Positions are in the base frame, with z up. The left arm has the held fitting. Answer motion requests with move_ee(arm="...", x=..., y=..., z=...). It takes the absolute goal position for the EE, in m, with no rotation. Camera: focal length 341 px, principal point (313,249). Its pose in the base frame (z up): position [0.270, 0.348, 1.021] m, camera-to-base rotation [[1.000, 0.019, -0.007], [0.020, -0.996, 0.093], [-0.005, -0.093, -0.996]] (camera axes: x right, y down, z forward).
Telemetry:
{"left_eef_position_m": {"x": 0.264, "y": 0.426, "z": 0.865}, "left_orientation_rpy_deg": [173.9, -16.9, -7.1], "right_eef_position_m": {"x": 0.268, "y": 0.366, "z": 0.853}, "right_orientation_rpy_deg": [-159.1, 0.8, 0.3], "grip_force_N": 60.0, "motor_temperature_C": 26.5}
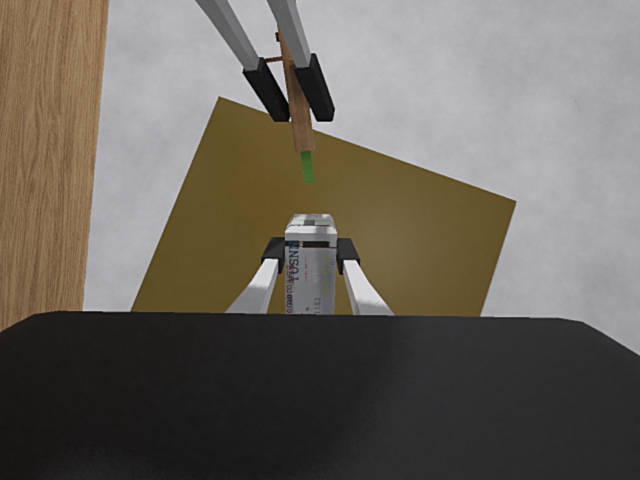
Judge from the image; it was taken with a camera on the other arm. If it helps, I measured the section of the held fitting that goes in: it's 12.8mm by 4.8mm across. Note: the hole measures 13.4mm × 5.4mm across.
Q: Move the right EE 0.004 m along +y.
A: move_ee(arm="right", x=0.268, y=0.370, z=0.853)
